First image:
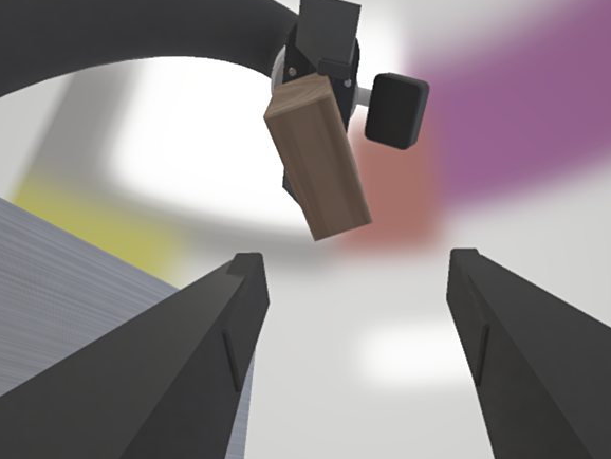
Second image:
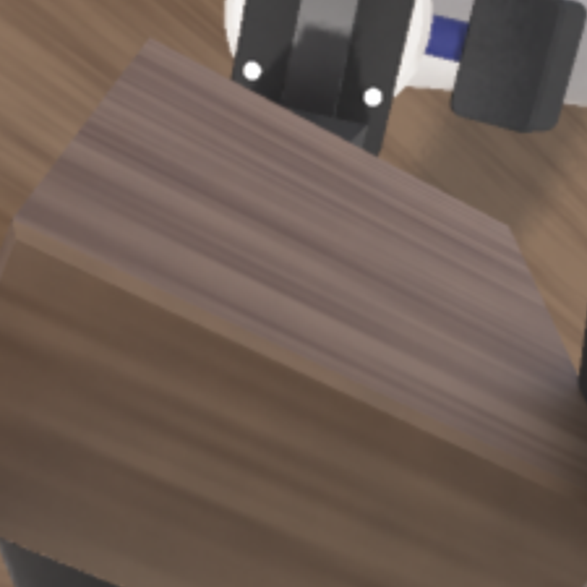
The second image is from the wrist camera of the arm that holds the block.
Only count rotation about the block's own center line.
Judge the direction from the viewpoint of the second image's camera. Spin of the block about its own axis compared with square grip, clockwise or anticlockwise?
Clockwise

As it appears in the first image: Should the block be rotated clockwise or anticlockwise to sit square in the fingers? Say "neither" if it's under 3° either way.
Clockwise

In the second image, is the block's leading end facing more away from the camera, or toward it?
Away

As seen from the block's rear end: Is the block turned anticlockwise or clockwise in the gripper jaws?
Clockwise
